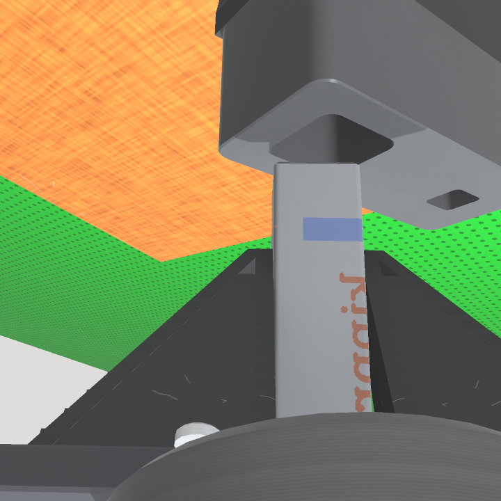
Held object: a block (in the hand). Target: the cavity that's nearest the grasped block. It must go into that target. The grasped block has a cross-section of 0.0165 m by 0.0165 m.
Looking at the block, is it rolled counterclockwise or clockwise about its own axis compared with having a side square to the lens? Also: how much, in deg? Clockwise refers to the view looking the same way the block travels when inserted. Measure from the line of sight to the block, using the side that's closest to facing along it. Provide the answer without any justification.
6° clockwise

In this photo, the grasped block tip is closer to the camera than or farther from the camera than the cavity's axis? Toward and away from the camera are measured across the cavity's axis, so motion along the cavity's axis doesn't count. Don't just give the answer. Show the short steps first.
Tip at x=312, y=179, cavity at x=330, y=148
Gap along the axis ≈ 9.7 mm
Pushed straight in, it lands at x=312, y=137
Its miss has a component of 11.3 px closer to the camera
Scale that way ≈ 2.34 px/mm
Offset = 11.3 / 2.34 = 4.8 mm
Answer: closer

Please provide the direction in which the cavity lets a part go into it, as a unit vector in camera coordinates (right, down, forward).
[0.02, -0.95, 0.32]

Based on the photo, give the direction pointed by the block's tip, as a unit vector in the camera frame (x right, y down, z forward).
[0.02, -0.95, 0.32]

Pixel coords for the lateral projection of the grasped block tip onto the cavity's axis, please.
x=332, y=188

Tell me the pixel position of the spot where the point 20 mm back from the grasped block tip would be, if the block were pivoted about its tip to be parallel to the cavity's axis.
x=314, y=272
